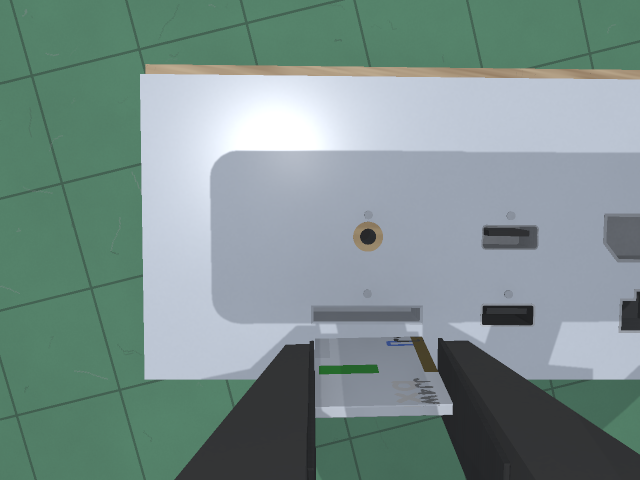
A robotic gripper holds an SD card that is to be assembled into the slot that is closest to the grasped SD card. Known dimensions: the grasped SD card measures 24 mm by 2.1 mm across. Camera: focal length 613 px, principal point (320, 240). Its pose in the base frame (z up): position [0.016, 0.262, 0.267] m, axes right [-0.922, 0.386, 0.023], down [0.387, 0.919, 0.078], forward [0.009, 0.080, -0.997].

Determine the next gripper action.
Swing the SD card's rear end 8° up in the image, pivoting on its leading end. Move the SD card 4.5 mm up in the image. Then slide it straight in.
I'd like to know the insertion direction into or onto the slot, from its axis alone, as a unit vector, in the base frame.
[0.00, 0.00, -1.00]
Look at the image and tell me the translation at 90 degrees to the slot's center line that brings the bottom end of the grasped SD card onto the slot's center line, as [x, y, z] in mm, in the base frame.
[-2.1, -4.0, 0.0]
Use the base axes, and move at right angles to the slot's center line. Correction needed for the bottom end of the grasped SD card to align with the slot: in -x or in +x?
-x
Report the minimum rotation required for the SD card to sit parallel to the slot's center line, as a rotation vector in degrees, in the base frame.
[7, -4, 0]
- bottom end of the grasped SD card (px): (368, 341)
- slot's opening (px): (367, 315)
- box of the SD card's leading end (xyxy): [314, 336, 421, 347]
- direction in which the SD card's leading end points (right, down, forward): [-0.01, -0.22, 0.98]
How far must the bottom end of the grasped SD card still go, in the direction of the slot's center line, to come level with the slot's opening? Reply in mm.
Unclear from nearly end-on: about 0 to 16 mm. A side view would help.
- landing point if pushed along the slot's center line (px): (365, 333)
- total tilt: 8°
